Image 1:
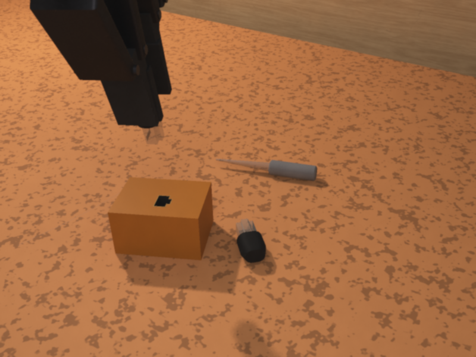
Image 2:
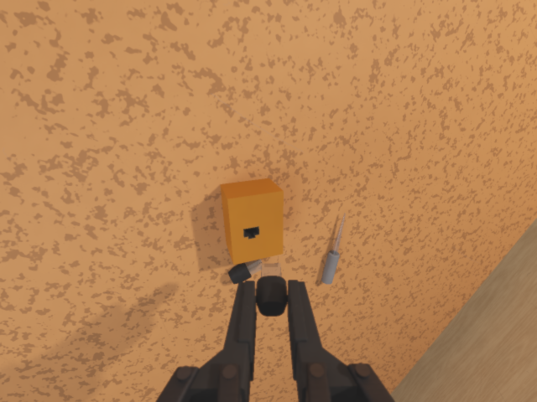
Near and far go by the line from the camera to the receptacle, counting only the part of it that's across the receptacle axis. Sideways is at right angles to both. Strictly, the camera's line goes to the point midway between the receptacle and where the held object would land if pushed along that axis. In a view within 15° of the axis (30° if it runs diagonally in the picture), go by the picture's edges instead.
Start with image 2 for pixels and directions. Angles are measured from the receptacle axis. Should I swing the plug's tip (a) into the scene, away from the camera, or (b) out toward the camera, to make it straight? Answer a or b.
b
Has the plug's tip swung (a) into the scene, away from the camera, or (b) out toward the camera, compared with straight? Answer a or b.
a
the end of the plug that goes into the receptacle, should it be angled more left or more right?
left
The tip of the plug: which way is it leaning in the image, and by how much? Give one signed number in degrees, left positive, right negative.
-17°
